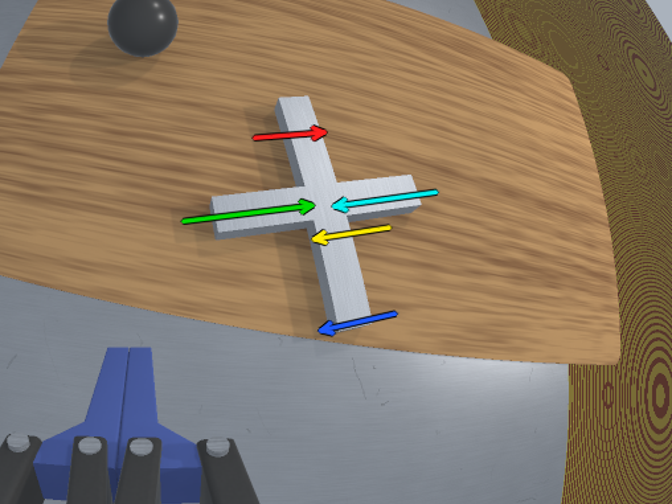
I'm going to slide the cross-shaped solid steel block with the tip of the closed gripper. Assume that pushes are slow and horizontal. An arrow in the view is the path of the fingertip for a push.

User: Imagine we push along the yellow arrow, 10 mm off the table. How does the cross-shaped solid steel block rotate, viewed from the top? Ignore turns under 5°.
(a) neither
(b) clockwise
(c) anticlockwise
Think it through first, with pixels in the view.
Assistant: The push goes from [389, 227] to [314, 239].
In the view, it goes mostly left.
The center of mass is at [322, 205].
The push's line passes below the center of mass.
Pushing left, below the center of mass, turns it clockwise.
Answer: b
